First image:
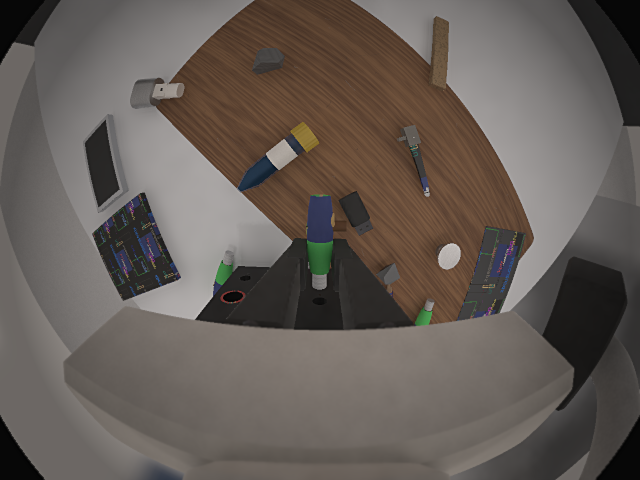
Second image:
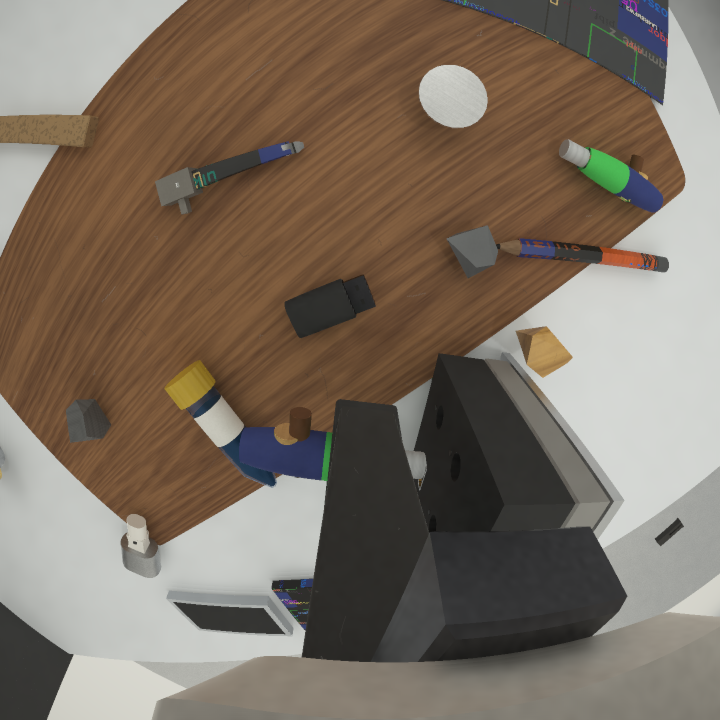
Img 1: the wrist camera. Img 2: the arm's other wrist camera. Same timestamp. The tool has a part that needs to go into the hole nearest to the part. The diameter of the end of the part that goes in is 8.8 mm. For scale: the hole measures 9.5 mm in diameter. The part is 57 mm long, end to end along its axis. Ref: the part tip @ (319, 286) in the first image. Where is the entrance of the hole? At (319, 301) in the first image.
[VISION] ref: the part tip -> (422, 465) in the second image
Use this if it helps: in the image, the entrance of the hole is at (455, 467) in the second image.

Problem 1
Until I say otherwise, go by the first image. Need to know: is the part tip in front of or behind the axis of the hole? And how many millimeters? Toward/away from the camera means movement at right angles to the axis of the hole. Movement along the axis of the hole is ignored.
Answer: 0.0 mm

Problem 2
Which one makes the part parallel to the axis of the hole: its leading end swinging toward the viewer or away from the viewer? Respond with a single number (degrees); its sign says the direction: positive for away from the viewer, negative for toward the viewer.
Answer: 0

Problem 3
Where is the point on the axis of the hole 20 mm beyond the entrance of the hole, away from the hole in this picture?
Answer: (320, 273)

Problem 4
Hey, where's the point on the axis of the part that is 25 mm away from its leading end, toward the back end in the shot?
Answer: (319, 249)

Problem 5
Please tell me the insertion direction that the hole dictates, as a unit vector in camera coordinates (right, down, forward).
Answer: [-0.02, 0.96, 0.28]

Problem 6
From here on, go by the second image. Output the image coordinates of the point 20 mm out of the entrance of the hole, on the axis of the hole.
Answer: (395, 462)

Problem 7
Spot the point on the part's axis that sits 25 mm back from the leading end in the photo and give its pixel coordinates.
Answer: (343, 458)

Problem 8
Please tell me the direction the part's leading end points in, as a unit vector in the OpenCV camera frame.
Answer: [0.99, 0.12, 0.05]

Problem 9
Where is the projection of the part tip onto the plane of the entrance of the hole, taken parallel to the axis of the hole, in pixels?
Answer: (455, 467)

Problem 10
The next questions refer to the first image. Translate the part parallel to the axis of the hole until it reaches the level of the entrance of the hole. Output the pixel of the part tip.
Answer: (319, 301)
